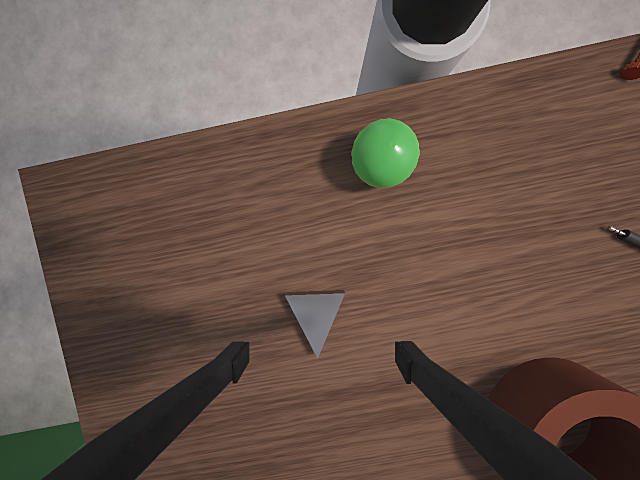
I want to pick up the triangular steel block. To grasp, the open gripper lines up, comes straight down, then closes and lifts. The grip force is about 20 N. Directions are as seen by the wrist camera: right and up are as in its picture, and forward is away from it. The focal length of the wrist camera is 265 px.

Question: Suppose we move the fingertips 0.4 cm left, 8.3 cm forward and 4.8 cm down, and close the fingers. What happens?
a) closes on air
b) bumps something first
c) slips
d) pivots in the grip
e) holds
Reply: a

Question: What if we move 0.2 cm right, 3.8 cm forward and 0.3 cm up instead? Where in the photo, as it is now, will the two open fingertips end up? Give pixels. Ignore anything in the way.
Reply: (266, 324) and (383, 324)

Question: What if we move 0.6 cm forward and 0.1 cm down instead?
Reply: (252, 347) and (391, 347)

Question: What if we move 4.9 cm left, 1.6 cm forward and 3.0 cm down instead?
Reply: (179, 387) and (310, 387)

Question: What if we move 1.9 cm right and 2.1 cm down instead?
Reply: (282, 386) and (427, 387)

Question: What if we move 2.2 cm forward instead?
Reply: (258, 337) and (385, 337)

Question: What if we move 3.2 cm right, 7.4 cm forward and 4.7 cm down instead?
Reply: (309, 370) and (408, 370)

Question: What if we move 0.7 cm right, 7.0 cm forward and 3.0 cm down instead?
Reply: (279, 352) and (379, 351)

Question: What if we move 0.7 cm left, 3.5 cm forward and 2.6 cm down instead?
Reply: (252, 367) and (370, 367)
